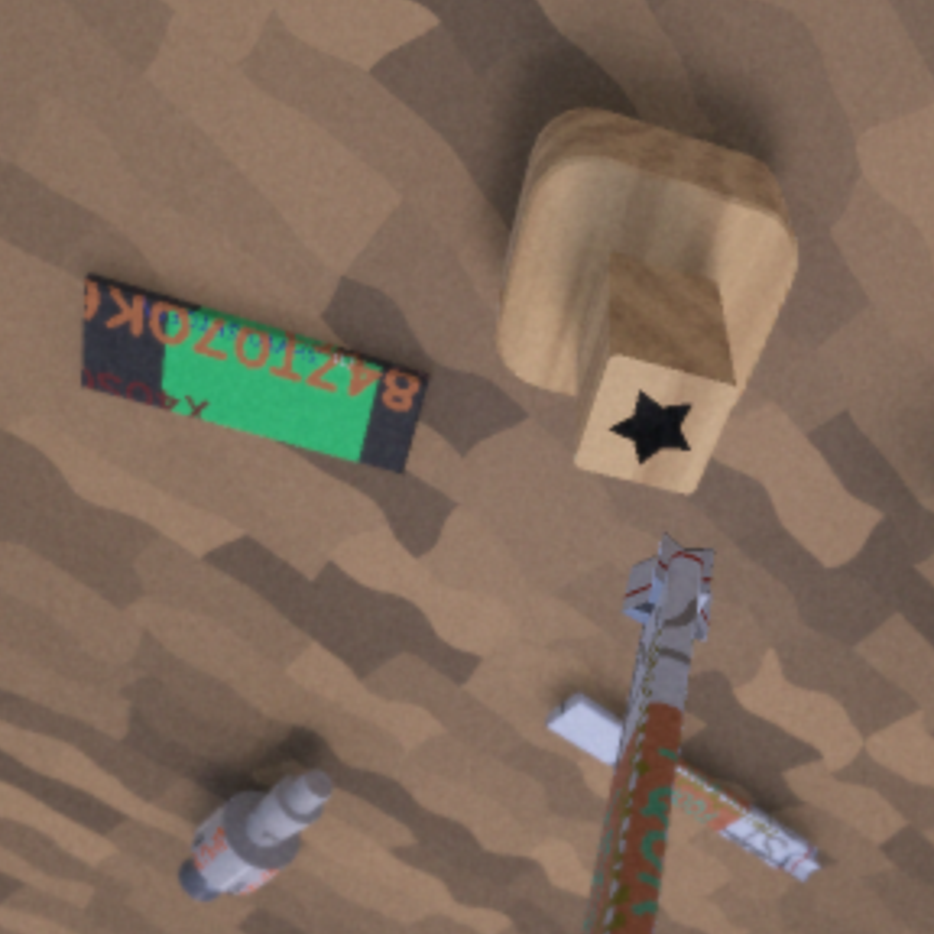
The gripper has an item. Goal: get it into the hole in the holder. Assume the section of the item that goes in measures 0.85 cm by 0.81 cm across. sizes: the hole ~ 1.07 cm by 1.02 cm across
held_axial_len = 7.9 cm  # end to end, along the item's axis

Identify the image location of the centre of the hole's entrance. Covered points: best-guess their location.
(654, 428)

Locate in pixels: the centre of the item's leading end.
(677, 567)

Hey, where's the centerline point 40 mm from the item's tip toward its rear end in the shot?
(625, 877)

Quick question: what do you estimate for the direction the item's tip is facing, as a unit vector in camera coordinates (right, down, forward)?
[0.14, -0.61, 0.78]

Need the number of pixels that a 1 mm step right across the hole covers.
8.5

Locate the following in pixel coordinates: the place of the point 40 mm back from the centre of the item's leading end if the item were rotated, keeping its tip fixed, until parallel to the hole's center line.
(707, 922)

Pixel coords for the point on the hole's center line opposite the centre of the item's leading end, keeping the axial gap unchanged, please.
(665, 586)

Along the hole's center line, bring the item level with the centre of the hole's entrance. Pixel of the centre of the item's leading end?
(663, 410)

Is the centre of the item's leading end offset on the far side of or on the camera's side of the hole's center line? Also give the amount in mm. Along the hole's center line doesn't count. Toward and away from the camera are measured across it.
Camera's side, 2 mm

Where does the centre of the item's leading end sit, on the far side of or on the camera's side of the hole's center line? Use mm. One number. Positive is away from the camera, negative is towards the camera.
-2

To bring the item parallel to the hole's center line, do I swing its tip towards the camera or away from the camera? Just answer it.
Towards

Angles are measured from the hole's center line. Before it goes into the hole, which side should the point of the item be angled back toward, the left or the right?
It should be angled back toward the left.

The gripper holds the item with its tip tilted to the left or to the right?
The tip is tilted to the right.
